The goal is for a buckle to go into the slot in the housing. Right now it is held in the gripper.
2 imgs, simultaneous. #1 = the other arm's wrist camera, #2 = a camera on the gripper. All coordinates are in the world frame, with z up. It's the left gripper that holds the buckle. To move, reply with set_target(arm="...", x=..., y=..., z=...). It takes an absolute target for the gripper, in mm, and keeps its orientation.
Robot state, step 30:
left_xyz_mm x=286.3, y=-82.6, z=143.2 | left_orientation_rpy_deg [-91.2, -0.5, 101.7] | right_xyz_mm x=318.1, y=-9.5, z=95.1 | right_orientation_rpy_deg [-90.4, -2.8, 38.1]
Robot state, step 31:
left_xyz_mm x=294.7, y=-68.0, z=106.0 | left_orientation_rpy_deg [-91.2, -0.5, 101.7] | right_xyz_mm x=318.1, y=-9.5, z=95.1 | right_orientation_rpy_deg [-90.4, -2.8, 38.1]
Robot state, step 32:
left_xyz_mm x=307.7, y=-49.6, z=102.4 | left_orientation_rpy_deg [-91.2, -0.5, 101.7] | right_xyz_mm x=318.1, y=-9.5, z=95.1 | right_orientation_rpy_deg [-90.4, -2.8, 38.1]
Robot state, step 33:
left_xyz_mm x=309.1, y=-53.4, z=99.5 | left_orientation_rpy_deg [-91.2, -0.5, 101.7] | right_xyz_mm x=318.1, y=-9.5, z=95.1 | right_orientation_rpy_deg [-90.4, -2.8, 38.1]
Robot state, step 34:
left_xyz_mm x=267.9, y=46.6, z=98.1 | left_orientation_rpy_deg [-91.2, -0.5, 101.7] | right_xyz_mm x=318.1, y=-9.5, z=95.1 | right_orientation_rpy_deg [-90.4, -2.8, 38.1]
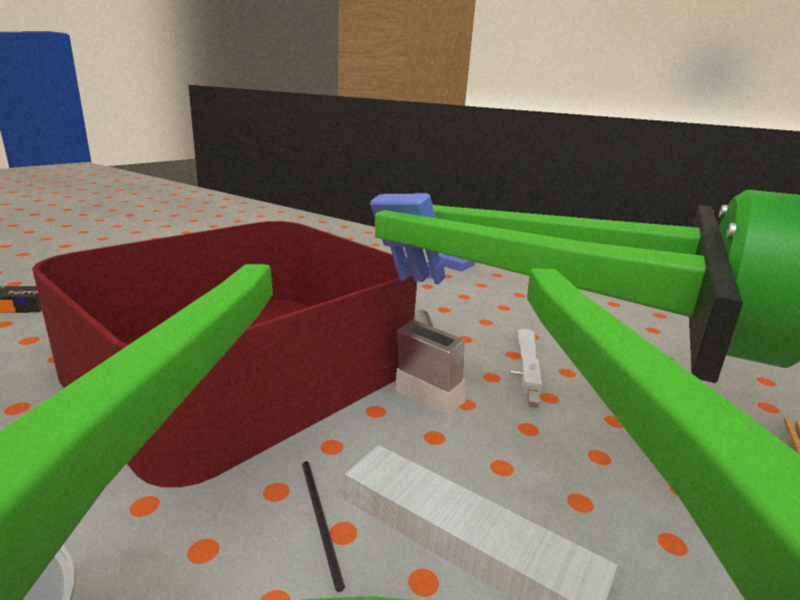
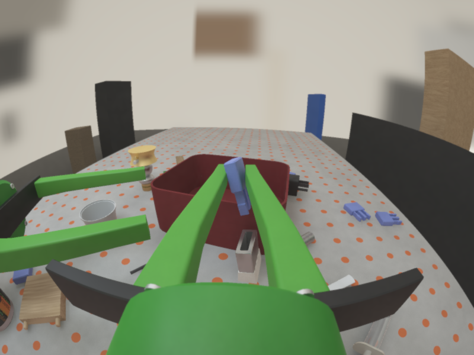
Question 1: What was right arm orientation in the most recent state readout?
[-90.4, -2.8, 38.1]
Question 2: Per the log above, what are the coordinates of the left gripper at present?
x=267.9, y=46.6, z=98.1
